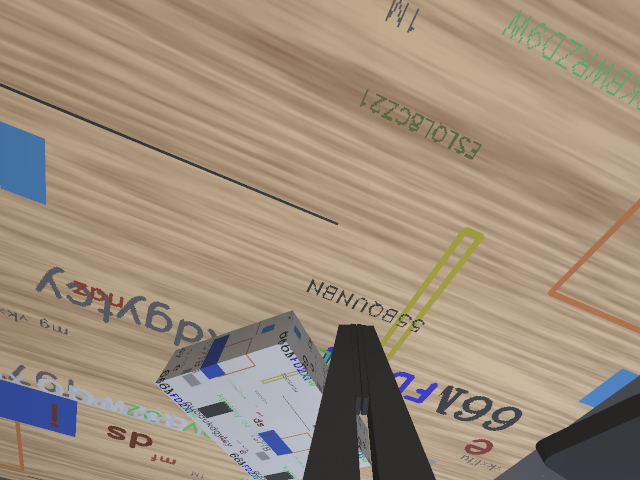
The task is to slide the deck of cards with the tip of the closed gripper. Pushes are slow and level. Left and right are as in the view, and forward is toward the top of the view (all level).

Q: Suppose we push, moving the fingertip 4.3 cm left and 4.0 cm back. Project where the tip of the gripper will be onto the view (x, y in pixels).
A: (258, 392)

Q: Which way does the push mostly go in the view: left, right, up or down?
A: left

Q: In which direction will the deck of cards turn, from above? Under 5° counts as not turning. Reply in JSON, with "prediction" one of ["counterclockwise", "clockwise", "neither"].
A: {"prediction": "counterclockwise"}

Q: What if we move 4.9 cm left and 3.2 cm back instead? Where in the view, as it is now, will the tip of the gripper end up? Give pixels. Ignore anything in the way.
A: (245, 380)
